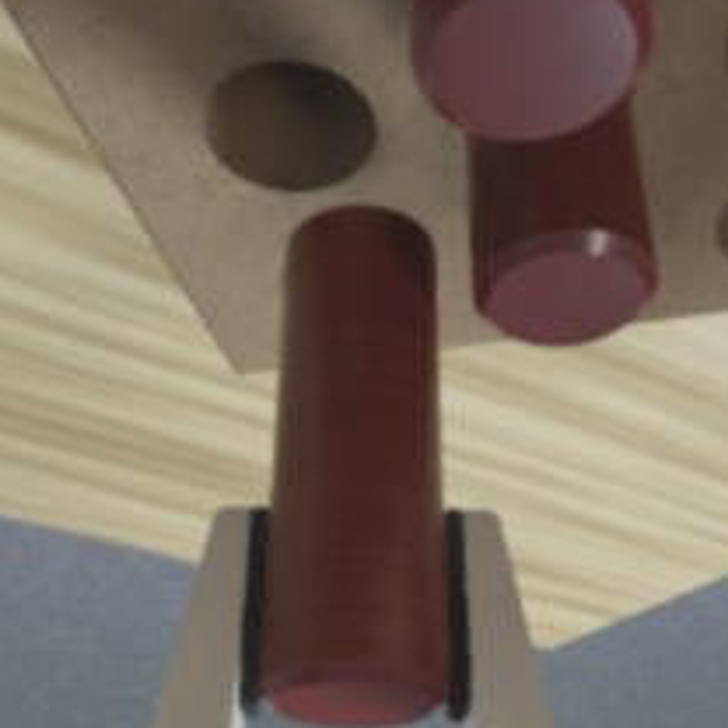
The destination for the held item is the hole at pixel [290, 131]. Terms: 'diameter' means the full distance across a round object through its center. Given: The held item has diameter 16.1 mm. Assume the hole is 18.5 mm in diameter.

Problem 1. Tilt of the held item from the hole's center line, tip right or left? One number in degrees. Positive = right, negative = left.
0
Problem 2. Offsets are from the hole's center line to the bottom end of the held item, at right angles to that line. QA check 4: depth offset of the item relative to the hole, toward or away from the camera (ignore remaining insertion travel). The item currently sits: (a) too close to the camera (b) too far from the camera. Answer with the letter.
b
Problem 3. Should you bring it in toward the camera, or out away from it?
In toward the camera
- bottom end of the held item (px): (360, 247)
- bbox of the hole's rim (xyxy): [201, 60, 377, 192]
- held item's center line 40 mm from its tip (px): (355, 599)
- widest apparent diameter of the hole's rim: 176 px
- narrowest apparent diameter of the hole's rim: 131 px
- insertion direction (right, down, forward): [0.02, -0.86, 0.51]
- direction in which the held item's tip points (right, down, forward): [0.01, -0.86, 0.51]
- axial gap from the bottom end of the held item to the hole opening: 9.3 mm
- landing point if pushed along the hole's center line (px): (362, 183)
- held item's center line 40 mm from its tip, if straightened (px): (353, 600)
